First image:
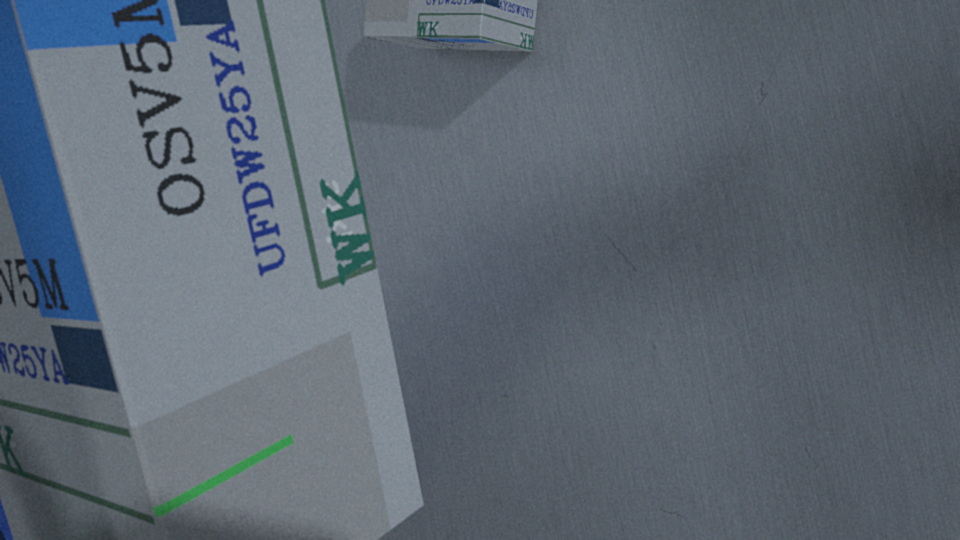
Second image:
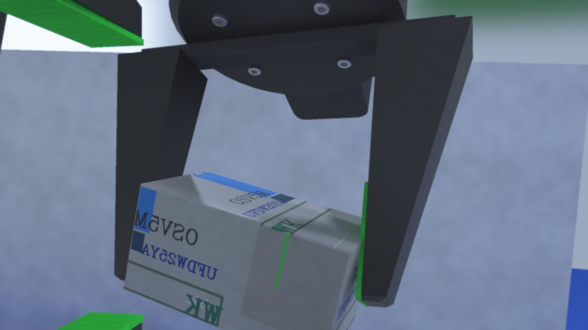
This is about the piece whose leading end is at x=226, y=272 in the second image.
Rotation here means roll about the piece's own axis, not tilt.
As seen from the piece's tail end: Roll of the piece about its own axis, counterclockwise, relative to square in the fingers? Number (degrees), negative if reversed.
15
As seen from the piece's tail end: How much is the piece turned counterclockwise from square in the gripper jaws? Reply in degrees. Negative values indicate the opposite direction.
15
